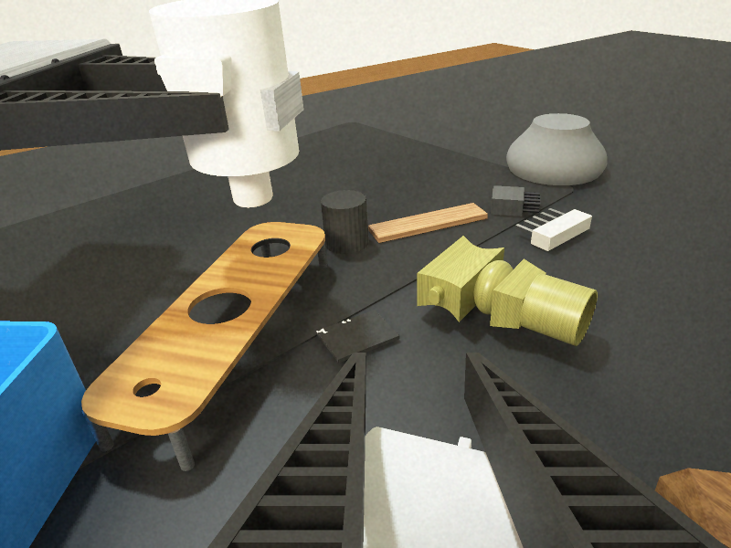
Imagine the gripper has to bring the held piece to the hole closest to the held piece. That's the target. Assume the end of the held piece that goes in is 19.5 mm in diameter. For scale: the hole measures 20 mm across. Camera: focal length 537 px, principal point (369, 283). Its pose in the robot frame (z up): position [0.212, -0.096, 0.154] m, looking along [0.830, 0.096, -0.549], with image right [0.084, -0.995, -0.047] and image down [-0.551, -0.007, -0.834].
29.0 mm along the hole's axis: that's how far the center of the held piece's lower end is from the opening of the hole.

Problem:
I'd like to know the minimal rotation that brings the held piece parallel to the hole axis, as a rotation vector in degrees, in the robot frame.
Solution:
[0, 3, 0]
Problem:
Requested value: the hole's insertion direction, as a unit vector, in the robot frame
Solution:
[0.00, 0.00, -1.00]
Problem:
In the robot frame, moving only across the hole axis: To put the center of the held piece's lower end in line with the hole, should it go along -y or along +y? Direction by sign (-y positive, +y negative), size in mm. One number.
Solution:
3.8
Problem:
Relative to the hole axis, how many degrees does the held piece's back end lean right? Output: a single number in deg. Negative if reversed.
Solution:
-1
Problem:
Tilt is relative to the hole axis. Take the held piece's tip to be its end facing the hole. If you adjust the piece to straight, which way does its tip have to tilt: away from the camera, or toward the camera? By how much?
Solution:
Toward the camera, 3 degrees
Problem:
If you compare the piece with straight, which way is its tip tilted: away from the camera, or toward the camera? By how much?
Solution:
Away from the camera, 3 degrees
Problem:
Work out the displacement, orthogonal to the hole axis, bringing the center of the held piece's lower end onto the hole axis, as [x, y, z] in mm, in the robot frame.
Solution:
[2.3, -3.8, 0.0]
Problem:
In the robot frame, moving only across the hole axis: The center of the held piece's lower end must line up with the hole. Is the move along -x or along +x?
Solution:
+x
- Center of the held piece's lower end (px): (253, 198)
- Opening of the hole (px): (270, 247)
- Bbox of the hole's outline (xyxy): [251, 238, 289, 257]
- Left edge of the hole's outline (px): (251, 250)
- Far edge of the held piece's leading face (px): (252, 190)
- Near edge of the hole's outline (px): (272, 256)
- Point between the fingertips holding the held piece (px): (247, 94)
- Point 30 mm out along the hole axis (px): (261, 194)
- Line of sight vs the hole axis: 62°
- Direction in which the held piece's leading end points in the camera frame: [0.05, 0.80, 0.59]
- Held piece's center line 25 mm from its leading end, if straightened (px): (244, 149)
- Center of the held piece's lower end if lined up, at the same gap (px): (262, 196)
